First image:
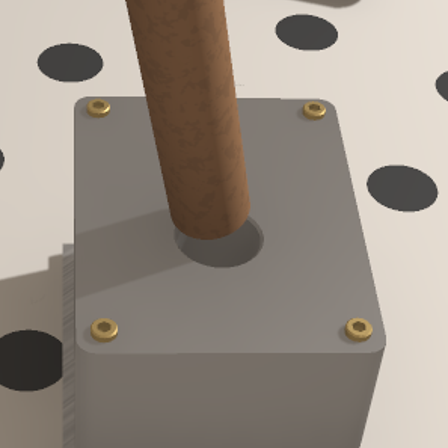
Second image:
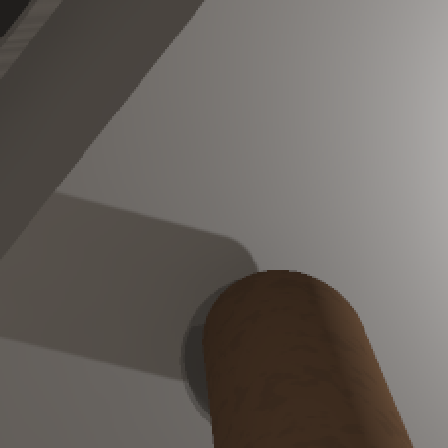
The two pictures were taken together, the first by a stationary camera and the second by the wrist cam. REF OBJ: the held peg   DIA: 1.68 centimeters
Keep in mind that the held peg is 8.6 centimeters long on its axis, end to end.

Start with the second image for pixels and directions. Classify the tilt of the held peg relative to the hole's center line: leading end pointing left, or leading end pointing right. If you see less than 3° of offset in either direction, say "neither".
Right

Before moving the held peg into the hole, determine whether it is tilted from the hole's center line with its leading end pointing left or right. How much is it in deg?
Right, 14.3°

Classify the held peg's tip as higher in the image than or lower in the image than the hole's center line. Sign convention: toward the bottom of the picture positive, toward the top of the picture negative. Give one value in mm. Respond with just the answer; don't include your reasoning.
-3.5

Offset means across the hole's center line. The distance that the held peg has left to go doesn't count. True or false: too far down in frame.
False

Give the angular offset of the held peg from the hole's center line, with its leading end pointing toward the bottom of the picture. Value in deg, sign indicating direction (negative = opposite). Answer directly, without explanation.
-0.3
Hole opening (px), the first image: (218, 236)
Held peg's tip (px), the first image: (210, 207)
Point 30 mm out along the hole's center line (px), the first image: (231, 123)
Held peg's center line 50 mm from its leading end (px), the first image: (180, 33)
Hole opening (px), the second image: (265, 359)
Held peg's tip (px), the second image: (284, 347)
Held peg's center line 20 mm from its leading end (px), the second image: (306, 432)
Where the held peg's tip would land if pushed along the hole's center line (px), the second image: (266, 327)
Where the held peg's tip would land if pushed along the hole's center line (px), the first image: (208, 227)

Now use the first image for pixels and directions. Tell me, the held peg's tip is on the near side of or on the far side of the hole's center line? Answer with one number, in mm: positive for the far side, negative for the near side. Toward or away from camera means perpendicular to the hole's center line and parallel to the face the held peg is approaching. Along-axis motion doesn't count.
2.5

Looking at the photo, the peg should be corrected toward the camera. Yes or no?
Yes

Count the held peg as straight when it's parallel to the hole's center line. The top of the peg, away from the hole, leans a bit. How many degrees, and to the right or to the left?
9.6° to the left

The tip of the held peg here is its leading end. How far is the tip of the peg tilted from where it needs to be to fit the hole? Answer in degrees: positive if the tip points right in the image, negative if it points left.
+9.6°

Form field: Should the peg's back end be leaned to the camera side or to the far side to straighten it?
The back end should be leaned 10.6° to the far side.

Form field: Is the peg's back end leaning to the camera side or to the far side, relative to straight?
The back end leans 10.6° to the camera side.
